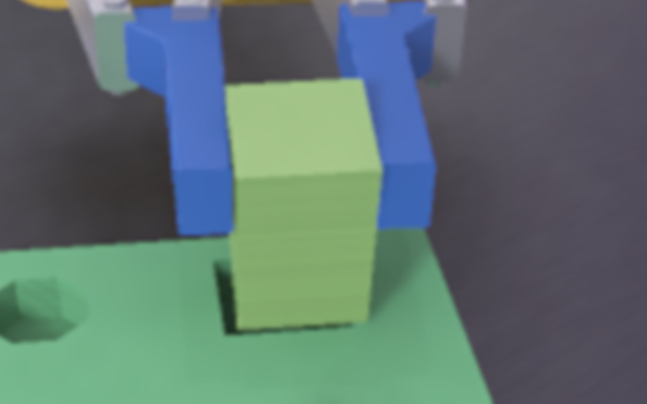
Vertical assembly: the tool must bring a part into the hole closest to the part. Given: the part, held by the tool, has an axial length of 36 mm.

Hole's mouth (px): (280,292)
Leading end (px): (296,278)
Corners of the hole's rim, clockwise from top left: (212,260), (332,252), (353,327), (224,336)
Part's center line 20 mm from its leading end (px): (298,199)
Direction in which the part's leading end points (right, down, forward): [0.00, 0.65, 0.76]
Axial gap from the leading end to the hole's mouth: 3.0 mm
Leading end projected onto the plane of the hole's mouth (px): (295,291)

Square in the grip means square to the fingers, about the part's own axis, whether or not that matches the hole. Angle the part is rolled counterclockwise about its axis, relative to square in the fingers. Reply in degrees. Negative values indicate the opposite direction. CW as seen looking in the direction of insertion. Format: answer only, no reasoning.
2

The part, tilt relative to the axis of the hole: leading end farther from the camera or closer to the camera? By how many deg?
10 degrees farther

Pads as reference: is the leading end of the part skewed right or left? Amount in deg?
1 degree right
